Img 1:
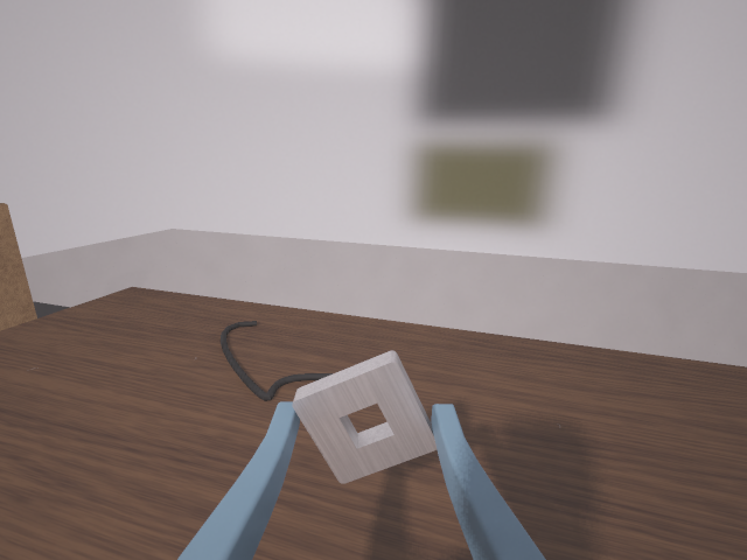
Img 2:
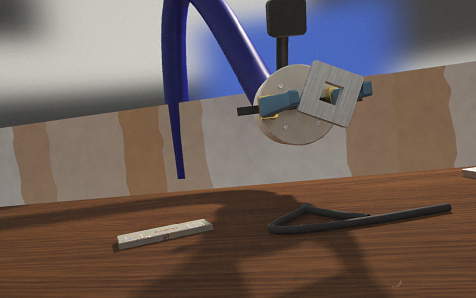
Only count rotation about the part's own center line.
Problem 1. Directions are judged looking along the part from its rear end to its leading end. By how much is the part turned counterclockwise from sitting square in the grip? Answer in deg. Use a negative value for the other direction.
26
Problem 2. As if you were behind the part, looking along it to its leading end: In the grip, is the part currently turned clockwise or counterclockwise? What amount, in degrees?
26° counterclockwise
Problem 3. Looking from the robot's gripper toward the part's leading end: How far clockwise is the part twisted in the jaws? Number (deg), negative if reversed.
-26
